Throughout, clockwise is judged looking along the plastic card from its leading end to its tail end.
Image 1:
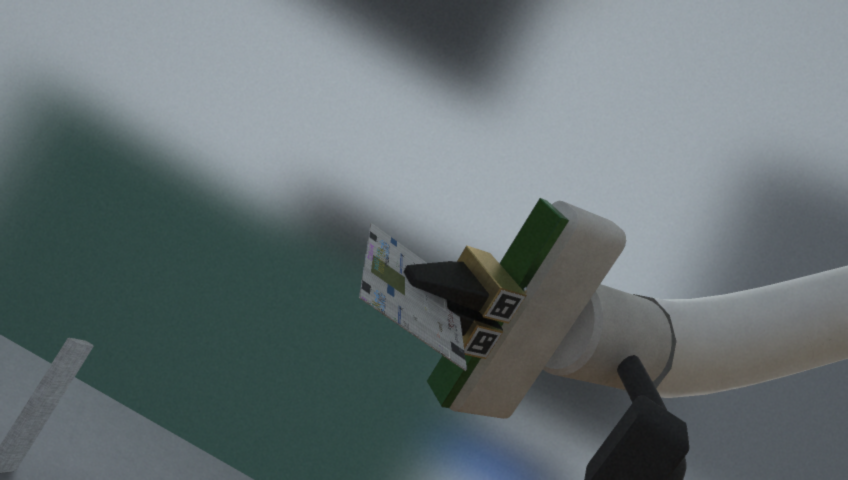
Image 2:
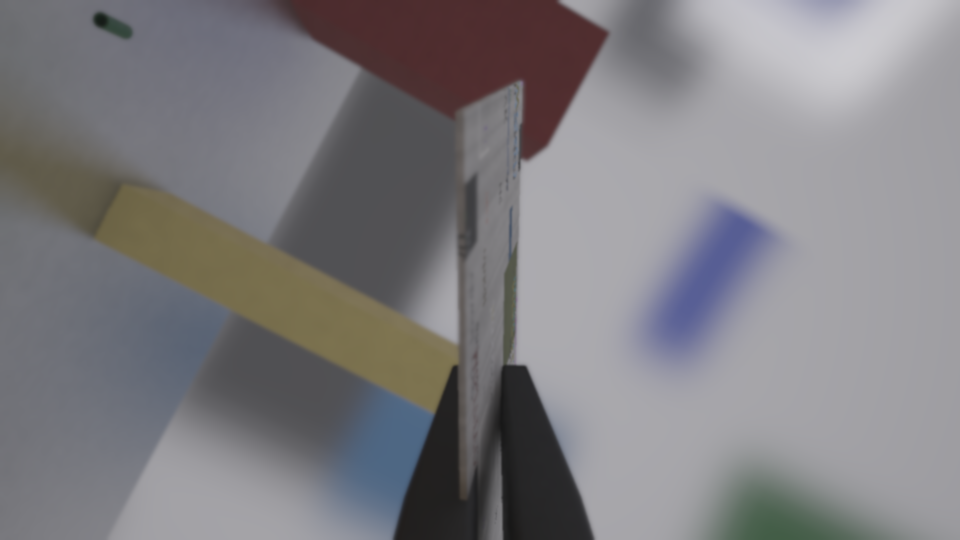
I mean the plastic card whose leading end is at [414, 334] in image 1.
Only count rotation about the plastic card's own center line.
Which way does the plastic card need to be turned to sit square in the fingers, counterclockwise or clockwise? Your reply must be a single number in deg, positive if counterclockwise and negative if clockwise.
10

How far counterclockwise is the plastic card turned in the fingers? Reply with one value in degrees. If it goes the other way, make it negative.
-10
